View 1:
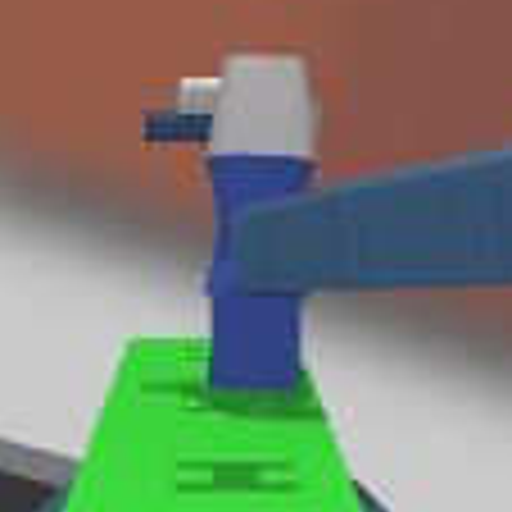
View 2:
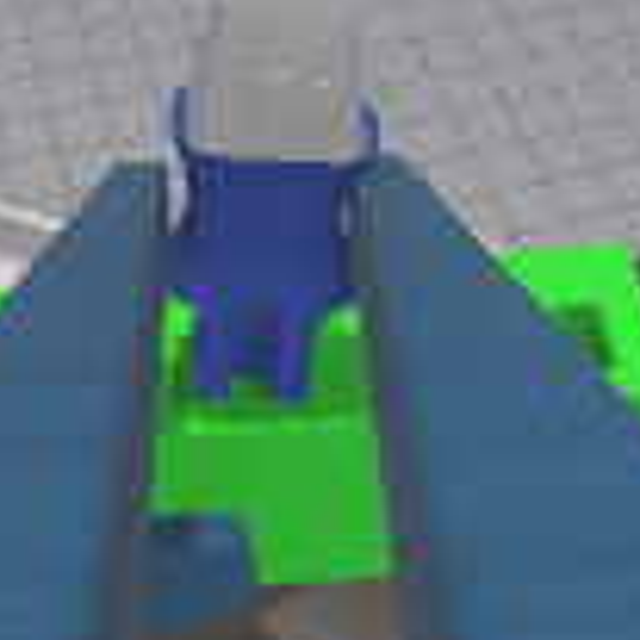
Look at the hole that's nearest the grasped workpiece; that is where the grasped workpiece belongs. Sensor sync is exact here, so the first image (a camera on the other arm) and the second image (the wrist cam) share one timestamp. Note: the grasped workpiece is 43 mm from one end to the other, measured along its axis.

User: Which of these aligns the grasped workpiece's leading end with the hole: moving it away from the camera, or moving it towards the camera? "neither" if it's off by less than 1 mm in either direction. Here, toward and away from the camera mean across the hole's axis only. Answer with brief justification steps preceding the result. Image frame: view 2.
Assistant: View 2: tip at [248, 366], hole at [235, 361]
View 1: tip at [252, 388], hole at [231, 399]
Let g be the gap along the axis, d the offset away from view 2's camera, and s the offset to the right in view 2
s ≈ 1.4 mm
In view 2 it looks -0.7 mm out along the axis: 0.81 g + 0.59 d = -0.7
In view 1 it looks 2.8 mm across the axis (right is positive): -1.0 d - 0.07 s = 2.8
Solving: g = 1.2 mm, d = -2.9 mm
Final answer: away

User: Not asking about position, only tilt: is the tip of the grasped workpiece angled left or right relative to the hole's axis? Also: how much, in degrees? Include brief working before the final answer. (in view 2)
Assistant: Tip at [248, 366]
30 mm back along its center line: [275, 118]
If it were straight, that would be at [225, 112]
The difference has a component of 48.8 px right
At about 10.58 px/mm, that's 48.8 / 10.58 = 4.6 mm
Its tail end leans asin(4.6 / 30) = 9° that way, so its tip points left
Final answer: left, 9°

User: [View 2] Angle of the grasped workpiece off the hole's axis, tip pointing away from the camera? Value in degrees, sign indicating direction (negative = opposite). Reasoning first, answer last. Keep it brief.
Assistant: If it were straight, the grasped workpiece would be seen about 54° from end-on
It's seen about 52° from end-on
Its tail end leans 54 - 52 = 2° towards the camera, so its tip points away from the camera
Final answer: 2
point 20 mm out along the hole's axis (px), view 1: [231, 248]
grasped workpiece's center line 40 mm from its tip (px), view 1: [262, 90]
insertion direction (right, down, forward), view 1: [0.00, 0.99, 0.14]
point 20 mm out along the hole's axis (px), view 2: [219, 200]
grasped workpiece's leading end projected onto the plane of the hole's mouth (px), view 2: [249, 375]
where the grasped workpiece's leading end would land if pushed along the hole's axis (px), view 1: [252, 397]

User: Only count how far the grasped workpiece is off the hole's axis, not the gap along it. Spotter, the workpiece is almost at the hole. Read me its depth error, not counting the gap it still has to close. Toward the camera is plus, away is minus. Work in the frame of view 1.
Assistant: -1.6 mm

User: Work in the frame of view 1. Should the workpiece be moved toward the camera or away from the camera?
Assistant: toward the camera

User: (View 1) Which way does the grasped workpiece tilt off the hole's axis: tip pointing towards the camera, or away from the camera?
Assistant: towards
